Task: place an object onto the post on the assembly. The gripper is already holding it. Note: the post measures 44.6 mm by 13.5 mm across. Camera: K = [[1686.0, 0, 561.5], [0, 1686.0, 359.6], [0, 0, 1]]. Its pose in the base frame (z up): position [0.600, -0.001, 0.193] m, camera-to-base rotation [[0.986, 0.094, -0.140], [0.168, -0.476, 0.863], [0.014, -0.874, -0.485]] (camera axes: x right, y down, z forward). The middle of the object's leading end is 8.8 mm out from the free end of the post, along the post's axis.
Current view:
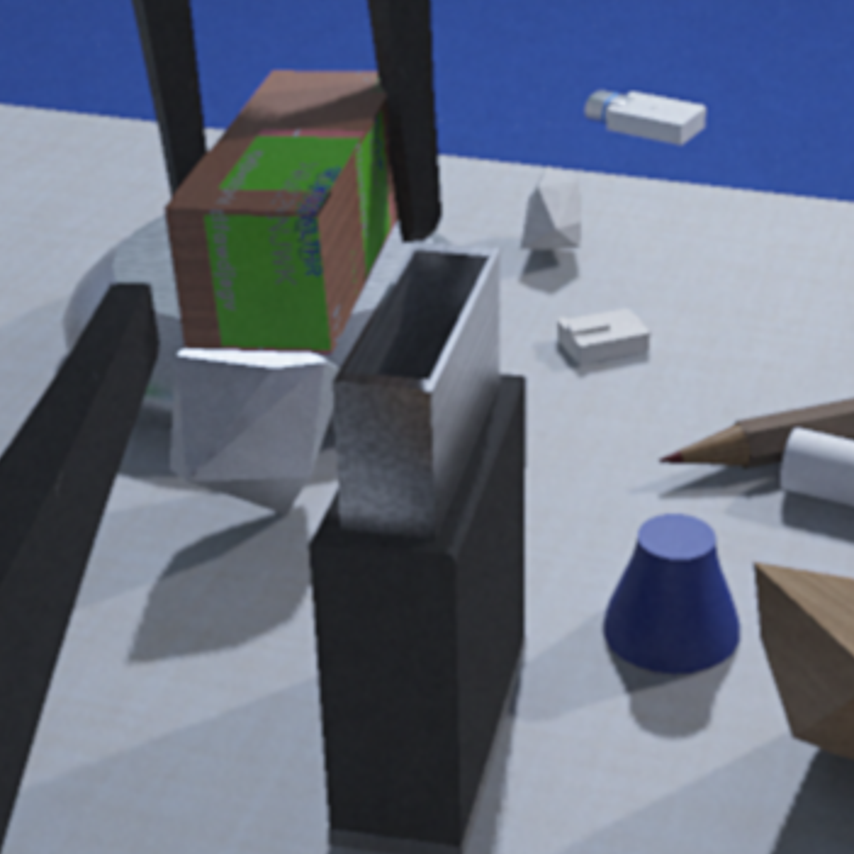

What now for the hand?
Swing the object's back end 2 deg to the right, pivoting on its bottom. Turn it 3 deg clockwise, as seen from its back end. Move the object 1.58 cm to the right and 0.29 cm away from the viewer. Then slide it straight on.
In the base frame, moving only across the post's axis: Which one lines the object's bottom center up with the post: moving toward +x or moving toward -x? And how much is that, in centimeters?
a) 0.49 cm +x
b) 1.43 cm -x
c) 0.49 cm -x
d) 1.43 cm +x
d
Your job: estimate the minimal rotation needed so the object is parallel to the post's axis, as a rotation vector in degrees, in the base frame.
[0, 2, 0]
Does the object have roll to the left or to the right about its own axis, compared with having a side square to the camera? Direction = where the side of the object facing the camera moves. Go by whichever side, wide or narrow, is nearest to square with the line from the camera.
Left
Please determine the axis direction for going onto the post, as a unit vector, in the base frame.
[0.00, 0.00, -1.00]
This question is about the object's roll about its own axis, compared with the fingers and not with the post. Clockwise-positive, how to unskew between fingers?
-25°
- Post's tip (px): [422, 309]
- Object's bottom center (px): [307, 267]
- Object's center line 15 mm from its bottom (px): [296, 166]
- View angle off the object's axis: 65 deg
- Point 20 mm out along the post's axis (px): [418, 180]
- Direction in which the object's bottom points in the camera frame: [0.02, 0.88, 0.48]
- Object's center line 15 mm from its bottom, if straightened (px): [300, 167]
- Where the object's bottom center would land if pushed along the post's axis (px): [310, 324]
